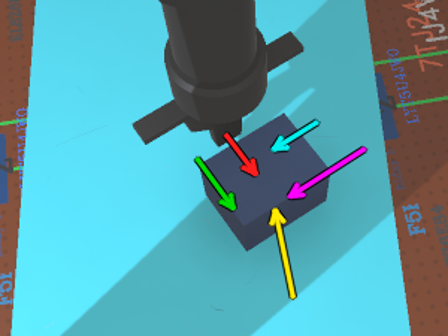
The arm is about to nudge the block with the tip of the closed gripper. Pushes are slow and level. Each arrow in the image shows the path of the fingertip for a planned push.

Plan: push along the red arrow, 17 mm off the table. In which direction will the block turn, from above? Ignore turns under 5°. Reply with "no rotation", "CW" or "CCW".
no rotation
